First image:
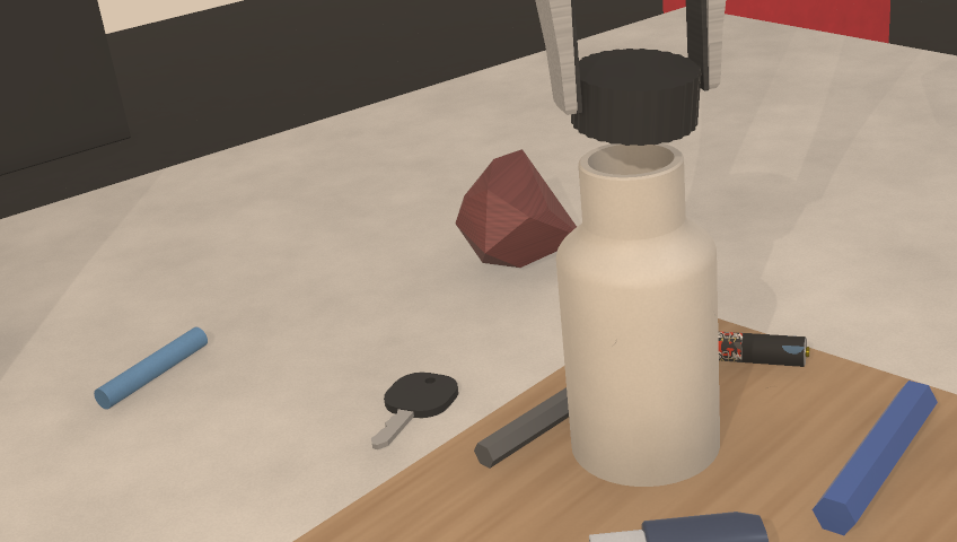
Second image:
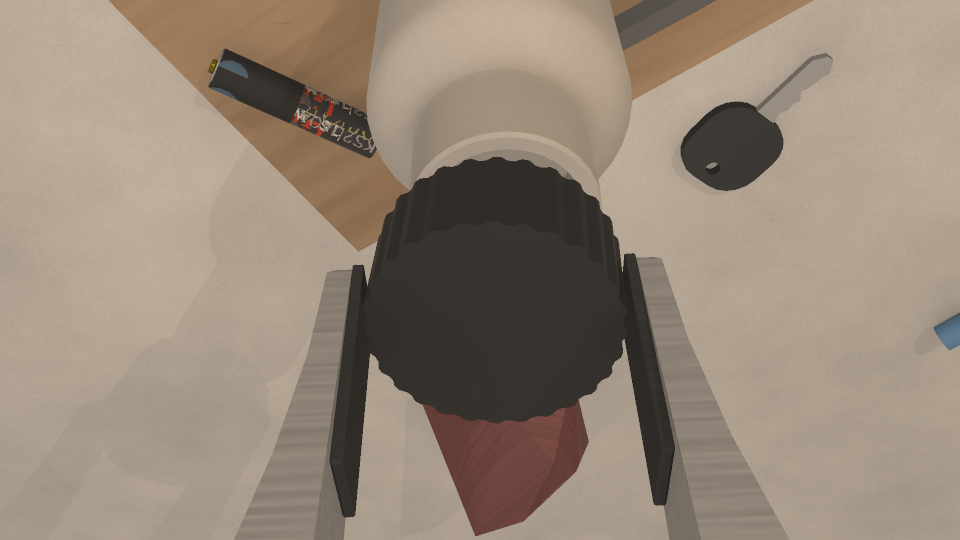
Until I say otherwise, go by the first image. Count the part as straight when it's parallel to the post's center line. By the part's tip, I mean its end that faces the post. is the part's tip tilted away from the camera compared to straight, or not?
yes
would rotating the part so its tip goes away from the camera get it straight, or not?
no
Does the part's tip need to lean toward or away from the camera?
It needs to lean toward the camera.
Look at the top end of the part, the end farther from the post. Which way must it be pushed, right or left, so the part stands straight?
Left
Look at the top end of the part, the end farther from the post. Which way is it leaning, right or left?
Right
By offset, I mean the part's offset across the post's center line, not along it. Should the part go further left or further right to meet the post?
left
